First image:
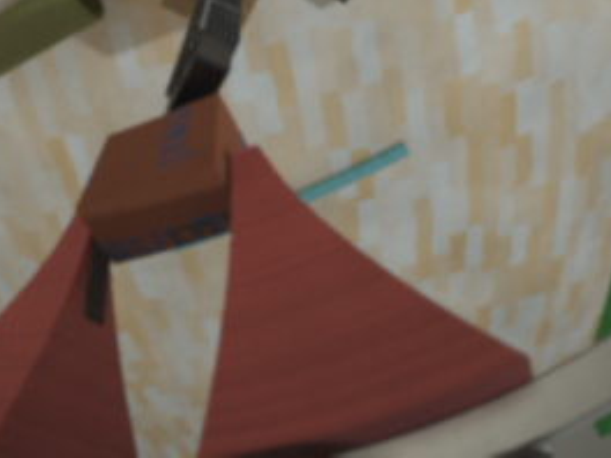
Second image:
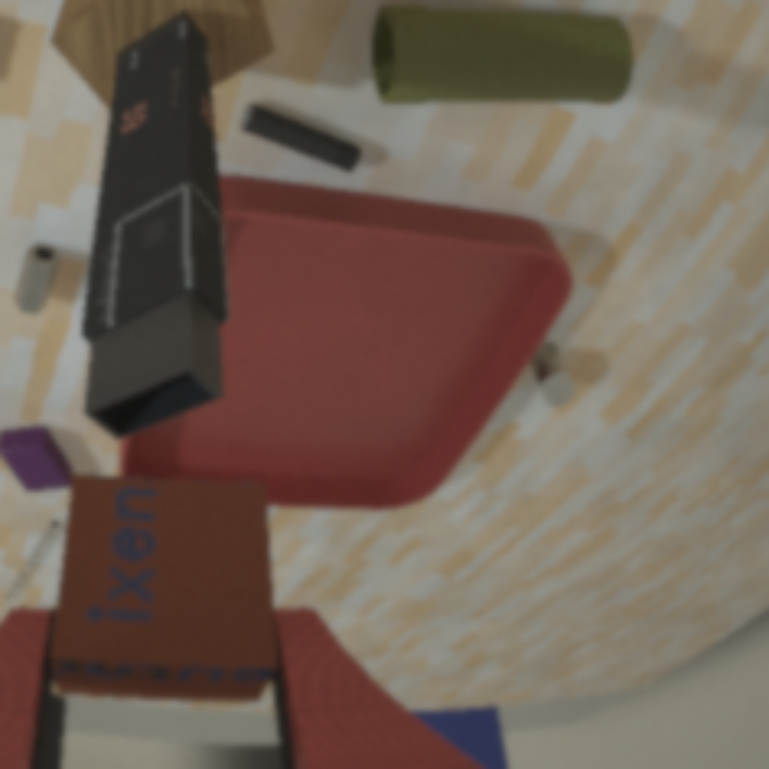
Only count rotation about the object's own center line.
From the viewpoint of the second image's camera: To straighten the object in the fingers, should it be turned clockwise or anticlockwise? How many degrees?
Anticlockwise, 3°
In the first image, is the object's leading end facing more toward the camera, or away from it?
Away
